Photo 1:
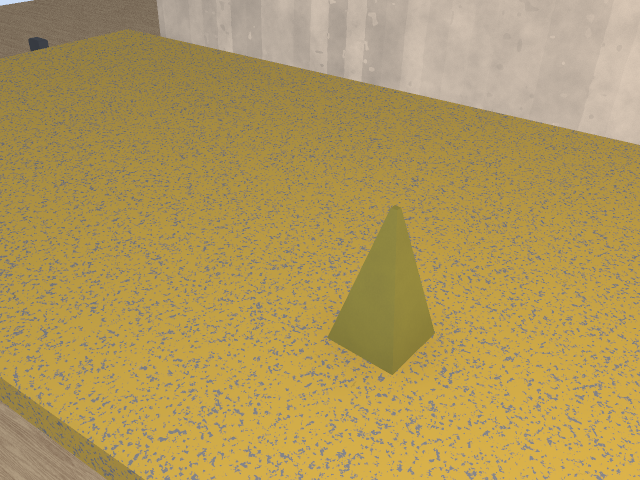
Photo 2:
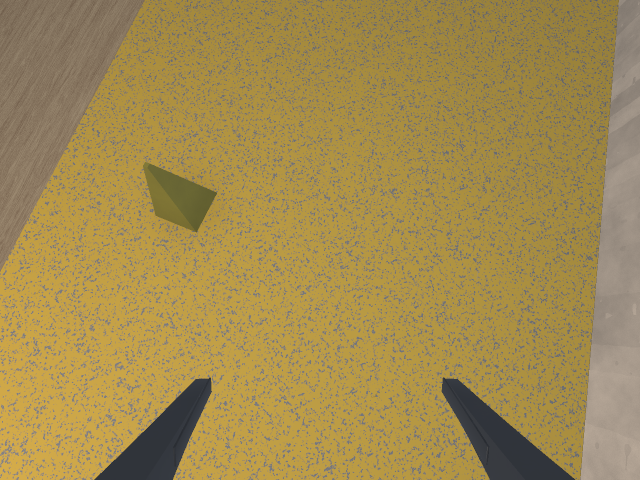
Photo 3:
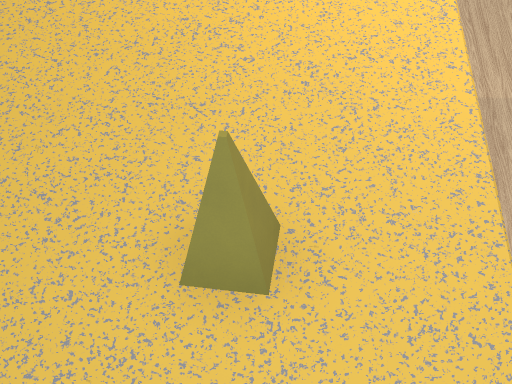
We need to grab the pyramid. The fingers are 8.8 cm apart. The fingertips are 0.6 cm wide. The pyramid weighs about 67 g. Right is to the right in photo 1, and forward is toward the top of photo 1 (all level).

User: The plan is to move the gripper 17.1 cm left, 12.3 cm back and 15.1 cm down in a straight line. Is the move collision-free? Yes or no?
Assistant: Yes
